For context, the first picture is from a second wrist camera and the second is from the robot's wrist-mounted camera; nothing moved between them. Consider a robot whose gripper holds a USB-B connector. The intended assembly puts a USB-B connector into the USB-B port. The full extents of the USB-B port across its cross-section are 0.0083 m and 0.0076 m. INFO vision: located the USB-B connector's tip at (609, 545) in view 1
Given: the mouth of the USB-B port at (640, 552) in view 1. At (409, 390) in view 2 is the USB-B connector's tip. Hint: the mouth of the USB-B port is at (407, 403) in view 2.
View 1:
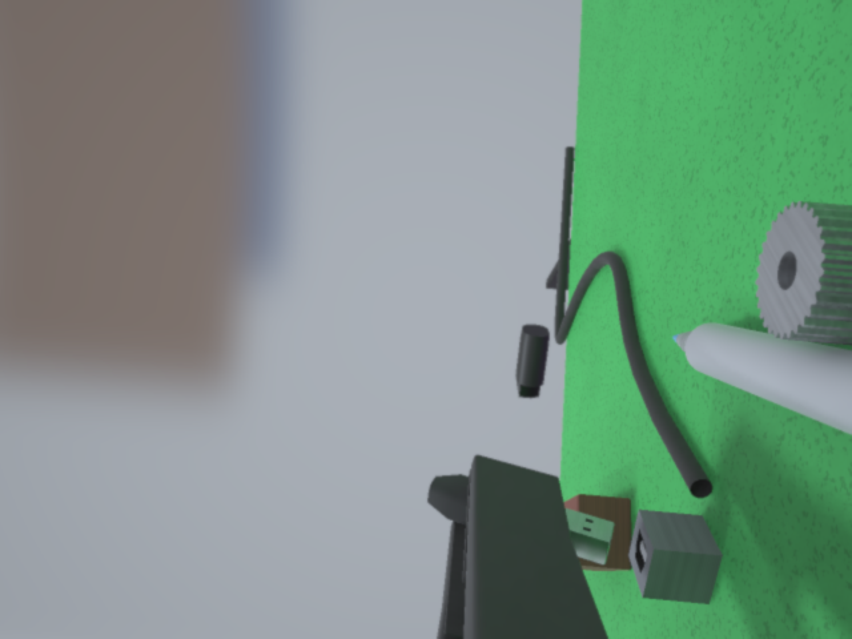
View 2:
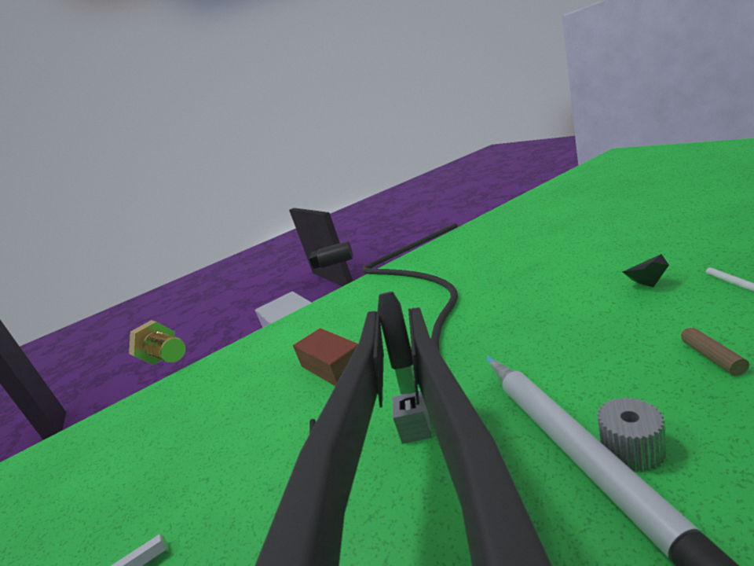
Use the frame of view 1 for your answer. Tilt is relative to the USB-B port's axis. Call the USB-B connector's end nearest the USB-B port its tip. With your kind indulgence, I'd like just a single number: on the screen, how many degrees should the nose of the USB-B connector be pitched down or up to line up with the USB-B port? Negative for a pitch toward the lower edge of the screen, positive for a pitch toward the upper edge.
+12°
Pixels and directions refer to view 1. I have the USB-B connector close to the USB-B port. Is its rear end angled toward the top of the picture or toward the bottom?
Top
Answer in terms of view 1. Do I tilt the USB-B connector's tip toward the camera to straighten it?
No.
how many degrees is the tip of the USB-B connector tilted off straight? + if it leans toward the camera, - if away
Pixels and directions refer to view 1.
+13°
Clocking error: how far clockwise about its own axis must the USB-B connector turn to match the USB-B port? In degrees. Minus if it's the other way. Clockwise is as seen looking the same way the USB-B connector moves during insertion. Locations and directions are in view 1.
0
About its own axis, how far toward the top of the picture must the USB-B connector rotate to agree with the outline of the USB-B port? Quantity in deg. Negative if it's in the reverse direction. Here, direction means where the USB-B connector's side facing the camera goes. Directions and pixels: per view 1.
0
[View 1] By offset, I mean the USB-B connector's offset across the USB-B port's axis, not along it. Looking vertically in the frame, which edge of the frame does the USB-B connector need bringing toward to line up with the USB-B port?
The bottom edge
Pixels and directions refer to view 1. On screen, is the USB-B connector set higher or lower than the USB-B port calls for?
higher
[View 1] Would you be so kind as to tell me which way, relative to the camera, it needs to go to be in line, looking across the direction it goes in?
Away from the camera
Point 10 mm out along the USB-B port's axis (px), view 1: (598, 548)
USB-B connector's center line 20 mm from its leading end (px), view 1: (526, 519)
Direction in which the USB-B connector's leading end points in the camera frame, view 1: [0.93, 0.22, -0.30]
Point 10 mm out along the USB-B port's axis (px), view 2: (401, 386)
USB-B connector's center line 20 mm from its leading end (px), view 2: (398, 347)
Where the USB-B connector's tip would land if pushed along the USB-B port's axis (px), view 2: (413, 405)
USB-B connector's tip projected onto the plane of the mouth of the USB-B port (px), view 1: (644, 548)
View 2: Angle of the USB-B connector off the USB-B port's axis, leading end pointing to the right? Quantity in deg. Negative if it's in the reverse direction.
-5
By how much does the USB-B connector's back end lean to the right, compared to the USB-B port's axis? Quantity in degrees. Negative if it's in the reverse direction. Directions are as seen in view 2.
5
